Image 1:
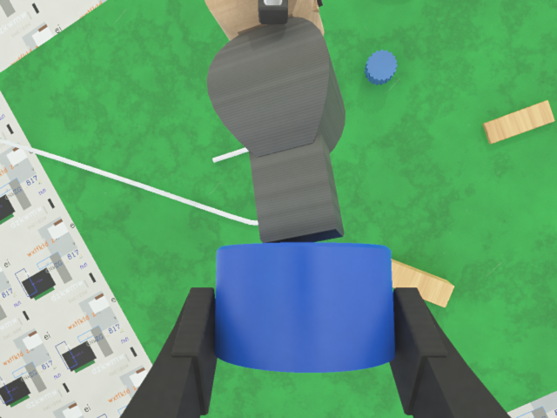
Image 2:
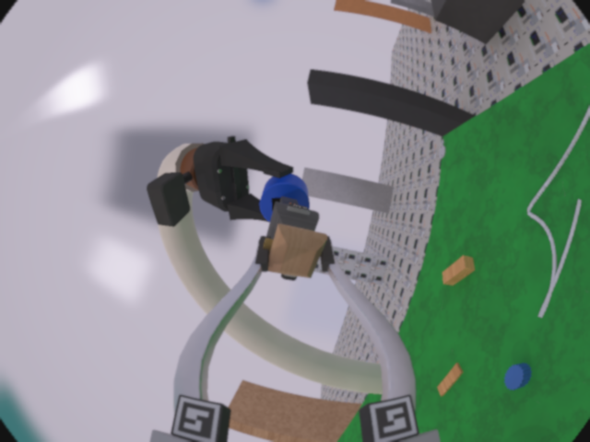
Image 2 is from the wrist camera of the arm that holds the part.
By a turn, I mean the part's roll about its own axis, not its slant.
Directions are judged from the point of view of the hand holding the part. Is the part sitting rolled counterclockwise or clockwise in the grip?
Clockwise
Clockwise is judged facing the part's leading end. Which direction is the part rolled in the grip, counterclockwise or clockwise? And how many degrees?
Counterclockwise, 16°
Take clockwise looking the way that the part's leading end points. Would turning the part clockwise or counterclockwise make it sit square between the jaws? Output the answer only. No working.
Counterclockwise
